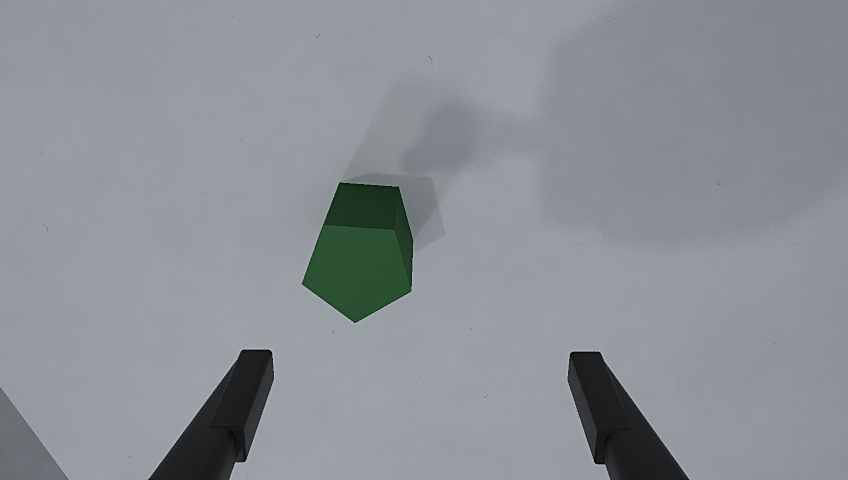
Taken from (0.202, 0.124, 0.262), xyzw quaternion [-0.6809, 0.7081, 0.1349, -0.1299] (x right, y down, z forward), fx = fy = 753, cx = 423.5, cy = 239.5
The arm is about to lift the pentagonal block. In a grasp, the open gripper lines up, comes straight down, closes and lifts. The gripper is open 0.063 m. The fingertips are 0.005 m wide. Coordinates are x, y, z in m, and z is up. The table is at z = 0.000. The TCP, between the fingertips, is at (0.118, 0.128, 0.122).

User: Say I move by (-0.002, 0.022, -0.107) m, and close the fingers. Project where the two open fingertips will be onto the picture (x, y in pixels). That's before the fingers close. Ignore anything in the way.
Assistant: (268, 210) and (450, 211)

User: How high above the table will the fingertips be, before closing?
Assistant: 0.015 m

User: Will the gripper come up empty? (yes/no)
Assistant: no
